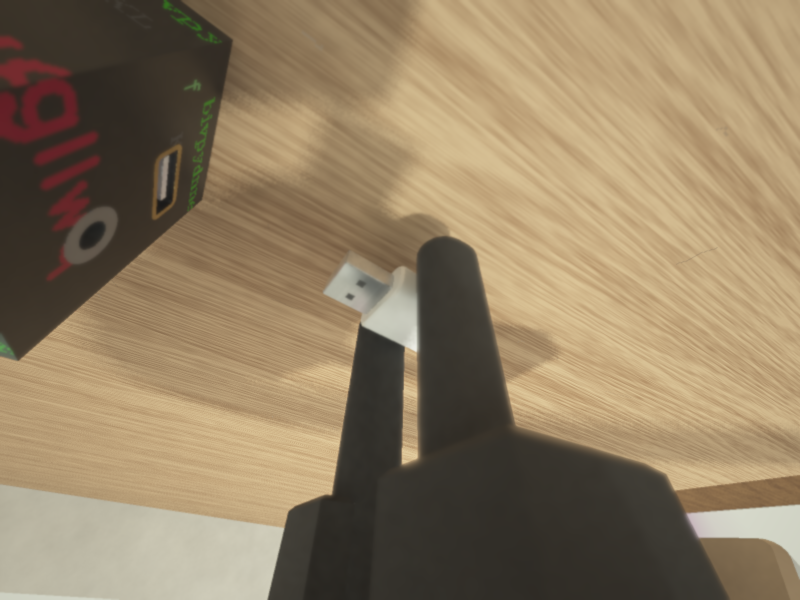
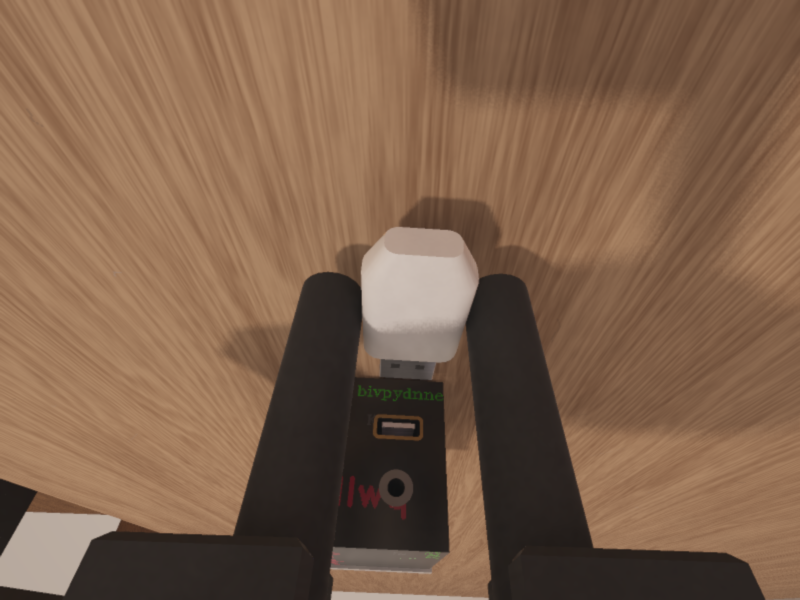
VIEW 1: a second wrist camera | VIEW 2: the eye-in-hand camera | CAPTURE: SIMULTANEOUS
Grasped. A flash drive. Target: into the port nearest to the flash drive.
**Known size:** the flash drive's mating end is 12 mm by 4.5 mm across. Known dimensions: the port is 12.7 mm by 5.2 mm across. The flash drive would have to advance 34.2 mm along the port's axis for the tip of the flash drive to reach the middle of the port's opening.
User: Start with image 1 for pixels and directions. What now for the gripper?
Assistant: It's lined up and straight, so slide it straight in.
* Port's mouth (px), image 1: (166, 183)
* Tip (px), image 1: (335, 271)
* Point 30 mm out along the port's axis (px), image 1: (317, 264)
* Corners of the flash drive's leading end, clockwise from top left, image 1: (349, 248), (345, 261), (321, 293), (326, 280)
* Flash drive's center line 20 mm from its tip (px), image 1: (406, 310)
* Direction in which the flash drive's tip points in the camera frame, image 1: [-0.82, -0.45, -0.36]
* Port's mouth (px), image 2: (398, 427)
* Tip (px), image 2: (406, 370)
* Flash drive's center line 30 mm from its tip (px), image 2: (418, 284)
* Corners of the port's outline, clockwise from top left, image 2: (377, 417), (419, 419), (419, 437), (376, 434)
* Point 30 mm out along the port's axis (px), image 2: (404, 379)
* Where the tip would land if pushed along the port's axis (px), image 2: (398, 426)
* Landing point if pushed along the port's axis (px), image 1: (167, 182)
